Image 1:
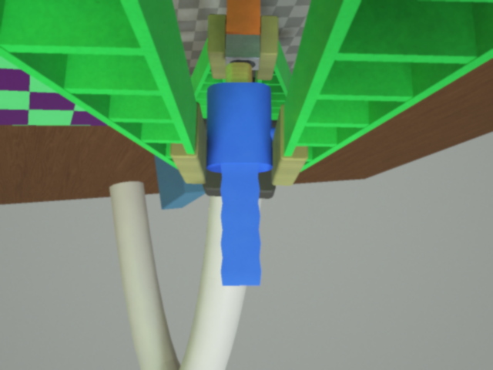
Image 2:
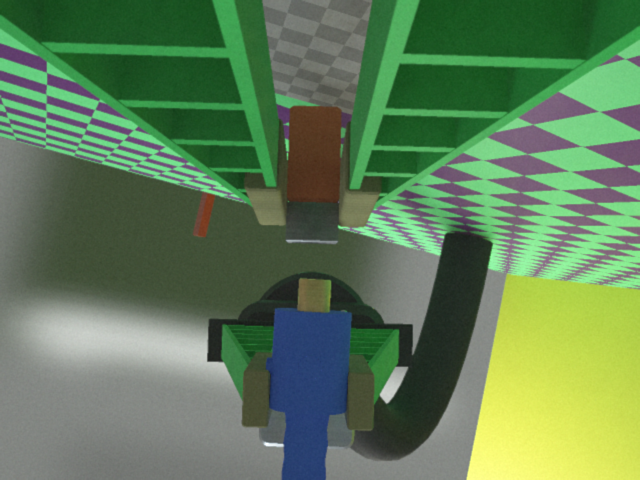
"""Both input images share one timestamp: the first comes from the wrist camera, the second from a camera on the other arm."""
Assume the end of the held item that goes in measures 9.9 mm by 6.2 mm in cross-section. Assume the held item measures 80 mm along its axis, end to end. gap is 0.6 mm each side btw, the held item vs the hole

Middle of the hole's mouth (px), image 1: (242, 64)
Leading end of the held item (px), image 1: (238, 66)
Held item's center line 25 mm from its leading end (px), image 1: (239, 129)
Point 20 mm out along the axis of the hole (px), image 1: (241, 108)
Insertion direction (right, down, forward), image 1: [0.02, -0.98, 0.21]
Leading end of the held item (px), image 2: (315, 279)
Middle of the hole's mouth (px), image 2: (311, 242)
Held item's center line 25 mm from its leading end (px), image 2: (310, 360)
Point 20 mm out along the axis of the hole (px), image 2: (309, 314)
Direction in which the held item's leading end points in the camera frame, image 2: [0.06, -1.00, 0.05]
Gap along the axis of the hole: 10.5 mm
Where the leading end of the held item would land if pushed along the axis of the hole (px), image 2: (316, 245)
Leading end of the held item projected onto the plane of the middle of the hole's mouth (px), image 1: (239, 41)
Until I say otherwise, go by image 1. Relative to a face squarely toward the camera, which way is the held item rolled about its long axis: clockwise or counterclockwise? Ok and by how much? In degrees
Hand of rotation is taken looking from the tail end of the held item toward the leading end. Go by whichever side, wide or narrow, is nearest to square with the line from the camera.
0°
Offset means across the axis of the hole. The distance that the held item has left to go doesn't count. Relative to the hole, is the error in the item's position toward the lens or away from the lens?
Toward the lens
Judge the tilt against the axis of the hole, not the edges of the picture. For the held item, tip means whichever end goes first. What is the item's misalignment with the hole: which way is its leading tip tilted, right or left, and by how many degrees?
Left, 2 degrees
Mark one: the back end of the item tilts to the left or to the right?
right
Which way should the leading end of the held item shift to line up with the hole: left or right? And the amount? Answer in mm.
1.4 mm right
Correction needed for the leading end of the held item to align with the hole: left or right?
Right
